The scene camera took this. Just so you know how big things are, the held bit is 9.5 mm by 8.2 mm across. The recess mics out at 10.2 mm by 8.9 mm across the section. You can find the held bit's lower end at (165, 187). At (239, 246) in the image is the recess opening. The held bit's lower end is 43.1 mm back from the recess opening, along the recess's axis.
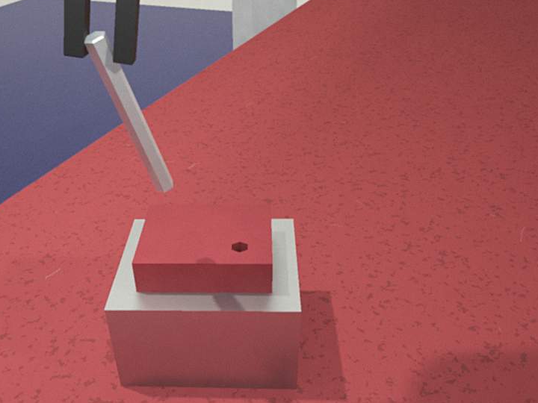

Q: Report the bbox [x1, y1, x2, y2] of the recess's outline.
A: [231, 241, 247, 252]
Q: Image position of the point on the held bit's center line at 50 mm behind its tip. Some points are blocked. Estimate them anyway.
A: (125, 101)
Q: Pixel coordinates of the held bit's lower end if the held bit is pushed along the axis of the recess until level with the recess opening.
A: (173, 257)
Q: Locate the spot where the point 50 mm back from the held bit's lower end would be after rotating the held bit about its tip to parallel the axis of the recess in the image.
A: (154, 87)
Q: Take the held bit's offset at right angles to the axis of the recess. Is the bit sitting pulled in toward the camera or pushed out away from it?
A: Pulled in toward the camera, 5.3 mm.
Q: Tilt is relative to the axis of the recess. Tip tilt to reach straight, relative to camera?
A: 10.2° toward the camera.
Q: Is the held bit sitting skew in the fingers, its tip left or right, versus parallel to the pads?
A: right
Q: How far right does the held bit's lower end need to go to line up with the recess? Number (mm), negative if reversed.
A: 36.1
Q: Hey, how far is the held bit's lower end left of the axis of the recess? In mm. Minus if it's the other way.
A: 36.1
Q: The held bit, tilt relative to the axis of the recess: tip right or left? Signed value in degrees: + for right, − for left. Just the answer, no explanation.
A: 14.5
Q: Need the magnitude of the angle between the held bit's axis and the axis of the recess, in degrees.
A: 17.7 deg
